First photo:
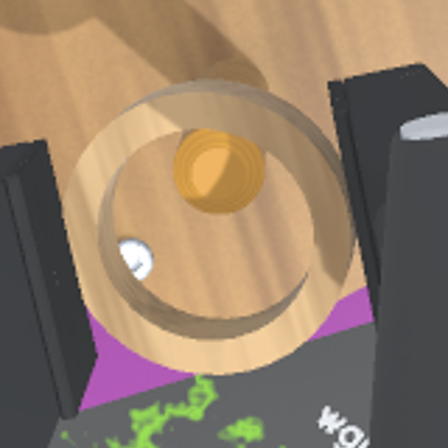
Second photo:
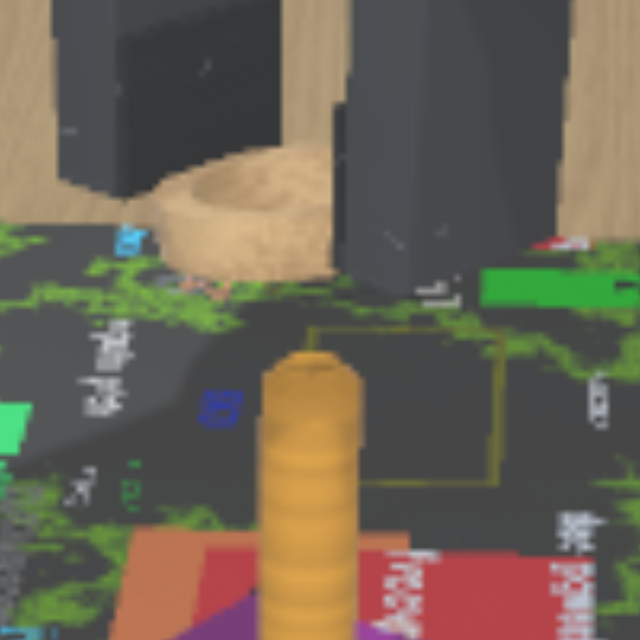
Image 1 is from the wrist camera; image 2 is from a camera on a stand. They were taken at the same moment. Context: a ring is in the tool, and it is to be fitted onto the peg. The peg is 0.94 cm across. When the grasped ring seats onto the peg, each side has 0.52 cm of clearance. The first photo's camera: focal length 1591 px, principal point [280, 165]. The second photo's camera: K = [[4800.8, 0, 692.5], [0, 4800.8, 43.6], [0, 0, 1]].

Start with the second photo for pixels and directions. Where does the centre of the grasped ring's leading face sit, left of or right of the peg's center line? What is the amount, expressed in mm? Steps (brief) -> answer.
Leading end at [302, 242], peg at [311, 362]
Gap along the axis ≈ 12.5 mm
Pushed straight on, it lands at [300, 366]
Its miss has a component of 10.9 px left
Scale that way ≈ 10.67 px/mm
Offset = 10.9 / 10.67 = 1.0 mm
Answer: left, 1.0 mm
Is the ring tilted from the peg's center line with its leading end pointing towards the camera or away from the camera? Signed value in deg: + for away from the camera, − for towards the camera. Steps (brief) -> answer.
Leading end at [302, 242]
10 mm back along its center line: [291, 138]
If it were straight, that would be at [303, 140]
The difference has a component of 3.1 px away from the camera
At about 3.59 px/mm, that's 3.1 / 3.59 = 0.9 mm
Its rear end leans asin(0.9 / 10) = 5° that way, so its leading end points towards the camera
Answer: -5
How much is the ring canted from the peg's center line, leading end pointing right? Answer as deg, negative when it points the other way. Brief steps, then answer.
Leading end at [302, 242]
10 mm back along its center line: [291, 138]
If it were straight, that would be at [303, 140]
The difference has a component of 12.2 px left
At about 10.85 px/mm, that's 12.2 / 10.85 = 1.1 mm
Its rear end leans asin(1.1 / 10) = 6° that way, so its leading end points right
Answer: +6
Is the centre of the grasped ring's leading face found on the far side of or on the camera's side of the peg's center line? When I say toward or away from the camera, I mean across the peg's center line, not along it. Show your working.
The second photo: leading end at [302, 242], peg at [311, 362]
The first photo: leading end at [216, 218], peg at [218, 174]
Let g be the gap along the axis, d the offset away from the second photo's camera, and s the offset to the right in the second photo
s ≈ -1.0 mm
In the second photo it looks 11.1 mm out along the axis: 0.93 g + 0.37 d = 11.1
In the first photo it looks 0.6 mm across the axis (right is positive): -0.91 d + 0.42 s = 0.6
Solving: g = 12.4 mm, d = -1.1 mm
Answer: camera's side
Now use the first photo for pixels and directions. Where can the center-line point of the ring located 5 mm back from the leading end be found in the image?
[206, 233]
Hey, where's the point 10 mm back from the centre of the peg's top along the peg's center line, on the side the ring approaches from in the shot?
[213, 196]
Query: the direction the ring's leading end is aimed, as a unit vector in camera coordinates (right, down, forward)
[0.14, -0.24, 0.96]
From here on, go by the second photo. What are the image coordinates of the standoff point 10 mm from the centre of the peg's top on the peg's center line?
[313, 262]
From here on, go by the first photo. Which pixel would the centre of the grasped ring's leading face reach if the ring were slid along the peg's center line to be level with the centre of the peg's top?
[221, 188]
